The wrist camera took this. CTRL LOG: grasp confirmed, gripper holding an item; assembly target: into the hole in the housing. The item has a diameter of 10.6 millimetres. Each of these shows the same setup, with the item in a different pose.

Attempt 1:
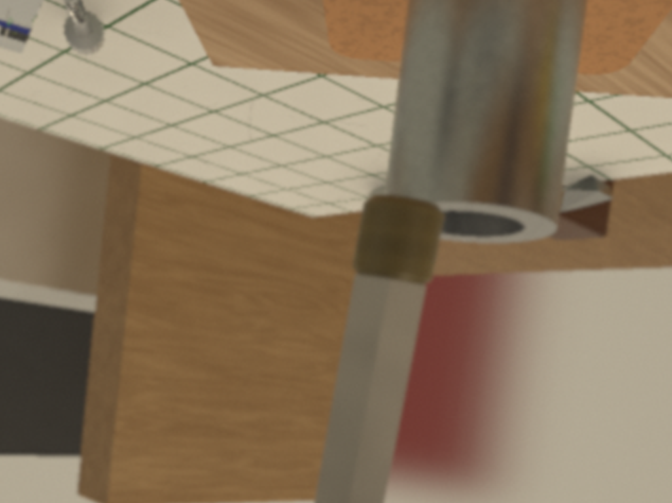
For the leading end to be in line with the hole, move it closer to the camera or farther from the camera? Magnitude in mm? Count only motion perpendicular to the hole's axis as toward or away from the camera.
16.3 mm farther

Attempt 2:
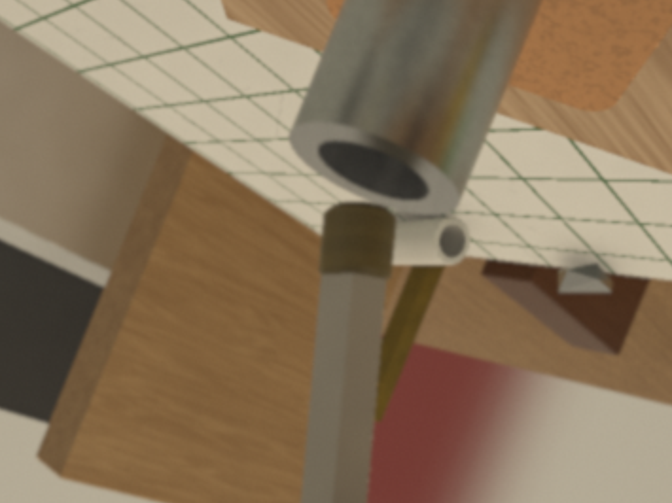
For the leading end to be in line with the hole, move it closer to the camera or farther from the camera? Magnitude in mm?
3.4 mm closer

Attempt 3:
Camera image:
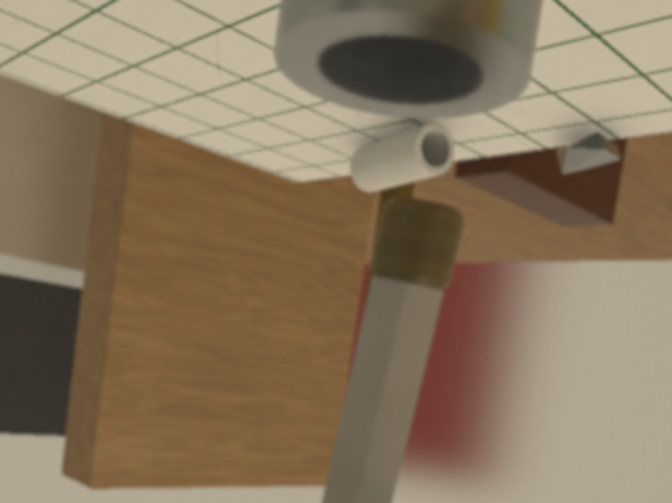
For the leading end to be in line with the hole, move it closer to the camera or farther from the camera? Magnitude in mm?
20.7 mm closer

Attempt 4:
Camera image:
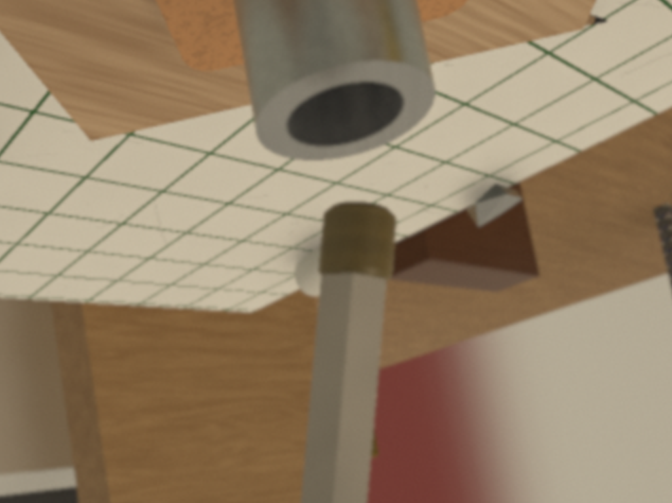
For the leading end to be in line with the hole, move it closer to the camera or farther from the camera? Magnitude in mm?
4.2 mm closer

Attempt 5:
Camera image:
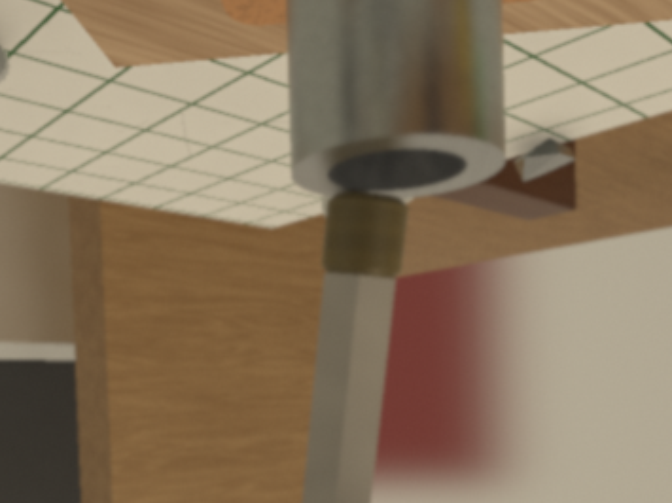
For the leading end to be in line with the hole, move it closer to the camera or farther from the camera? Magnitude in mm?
6.3 mm closer

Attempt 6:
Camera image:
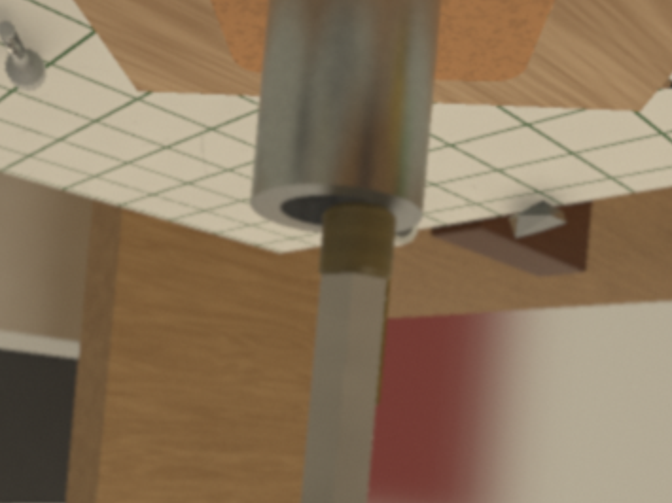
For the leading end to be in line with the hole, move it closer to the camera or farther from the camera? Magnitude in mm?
2.6 mm farther

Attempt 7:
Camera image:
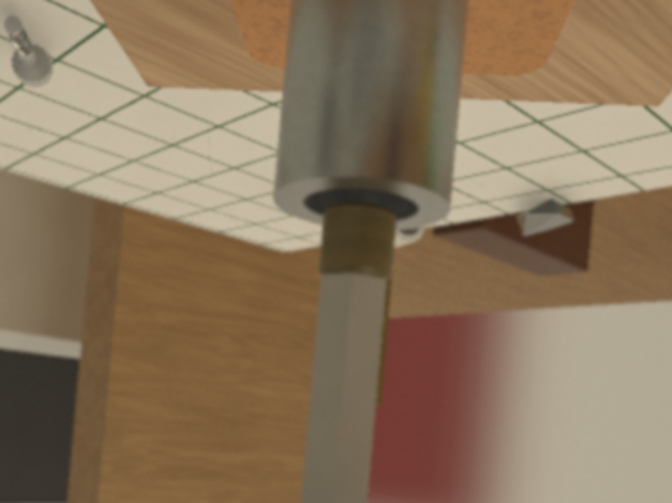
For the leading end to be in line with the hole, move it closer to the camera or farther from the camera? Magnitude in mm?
0.0 mm
